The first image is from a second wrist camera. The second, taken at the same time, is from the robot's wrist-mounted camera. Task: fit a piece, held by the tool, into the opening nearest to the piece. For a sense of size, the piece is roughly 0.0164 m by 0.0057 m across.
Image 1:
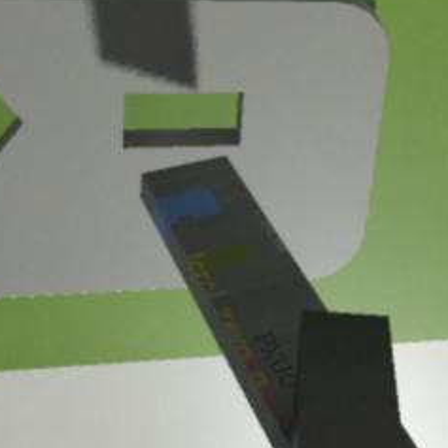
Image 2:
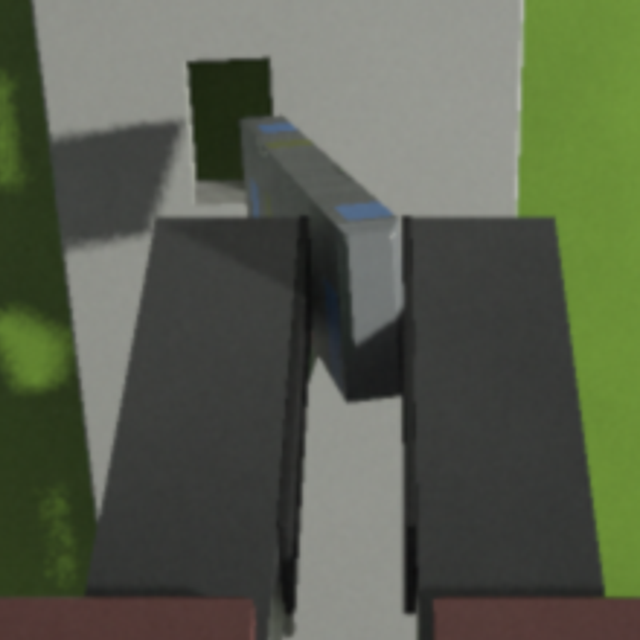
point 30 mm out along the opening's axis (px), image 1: (197, 210)
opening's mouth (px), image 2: (231, 133)
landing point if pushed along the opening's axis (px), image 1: (177, 140)
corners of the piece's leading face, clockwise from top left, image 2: (246, 124), (275, 121), (282, 227), (254, 230)
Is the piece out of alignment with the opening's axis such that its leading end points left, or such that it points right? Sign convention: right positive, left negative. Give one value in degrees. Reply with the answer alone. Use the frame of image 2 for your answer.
-7
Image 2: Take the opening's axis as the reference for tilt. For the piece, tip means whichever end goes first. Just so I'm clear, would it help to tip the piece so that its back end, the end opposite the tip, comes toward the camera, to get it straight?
No
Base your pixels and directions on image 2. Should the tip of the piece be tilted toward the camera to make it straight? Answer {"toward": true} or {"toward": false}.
{"toward": true}
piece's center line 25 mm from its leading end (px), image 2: (293, 212)
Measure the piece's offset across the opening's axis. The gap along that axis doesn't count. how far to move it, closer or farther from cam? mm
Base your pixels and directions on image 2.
closer, 0.8 mm
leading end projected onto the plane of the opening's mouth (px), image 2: (263, 137)
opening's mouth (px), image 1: (183, 120)
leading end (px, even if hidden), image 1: (181, 172)
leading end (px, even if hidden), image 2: (264, 176)
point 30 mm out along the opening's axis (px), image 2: (230, 239)
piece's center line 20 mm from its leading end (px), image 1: (224, 245)
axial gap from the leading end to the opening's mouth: 11.8 mm
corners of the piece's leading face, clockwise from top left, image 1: (144, 172), (219, 156), (217, 172), (143, 189)
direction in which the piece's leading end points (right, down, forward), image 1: [-0.46, -0.54, 0.70]
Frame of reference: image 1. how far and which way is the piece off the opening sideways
1.7 mm left
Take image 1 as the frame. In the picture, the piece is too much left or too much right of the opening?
Too much left
